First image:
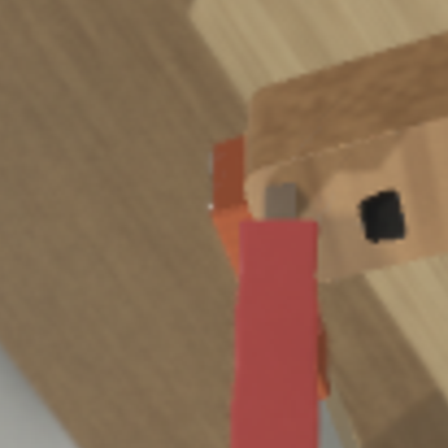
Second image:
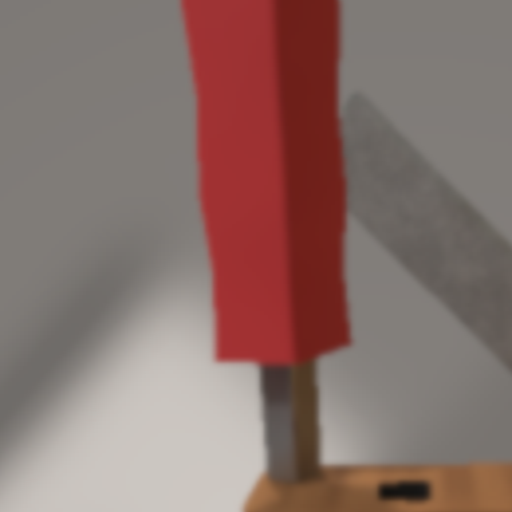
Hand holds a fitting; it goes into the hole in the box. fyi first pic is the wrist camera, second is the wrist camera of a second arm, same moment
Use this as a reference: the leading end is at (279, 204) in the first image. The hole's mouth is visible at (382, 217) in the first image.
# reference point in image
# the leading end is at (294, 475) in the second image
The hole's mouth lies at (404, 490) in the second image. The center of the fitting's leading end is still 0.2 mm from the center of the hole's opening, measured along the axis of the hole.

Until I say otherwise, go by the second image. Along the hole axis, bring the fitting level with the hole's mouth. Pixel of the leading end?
(294, 476)
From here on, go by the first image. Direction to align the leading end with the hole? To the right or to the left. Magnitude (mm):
12.0 mm right
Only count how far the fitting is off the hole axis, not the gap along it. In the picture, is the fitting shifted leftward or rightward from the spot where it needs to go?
It's shifted leftward.
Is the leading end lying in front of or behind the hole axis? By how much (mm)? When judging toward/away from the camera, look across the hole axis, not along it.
2.8 mm in front
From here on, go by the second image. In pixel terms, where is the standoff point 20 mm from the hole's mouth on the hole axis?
(402, 261)
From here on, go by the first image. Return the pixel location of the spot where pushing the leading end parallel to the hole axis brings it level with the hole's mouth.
(279, 203)
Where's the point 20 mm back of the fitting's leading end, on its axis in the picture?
(276, 324)
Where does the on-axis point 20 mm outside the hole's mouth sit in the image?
(389, 337)
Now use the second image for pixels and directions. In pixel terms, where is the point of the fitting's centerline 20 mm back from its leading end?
(280, 257)
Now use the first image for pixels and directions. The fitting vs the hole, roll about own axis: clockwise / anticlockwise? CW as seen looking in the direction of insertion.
clockwise
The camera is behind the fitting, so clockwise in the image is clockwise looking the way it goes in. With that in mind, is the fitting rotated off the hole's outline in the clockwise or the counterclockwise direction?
It's rotated off in the clockwise direction.
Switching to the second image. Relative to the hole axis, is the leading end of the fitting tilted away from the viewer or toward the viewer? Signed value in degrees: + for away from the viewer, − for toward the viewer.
0
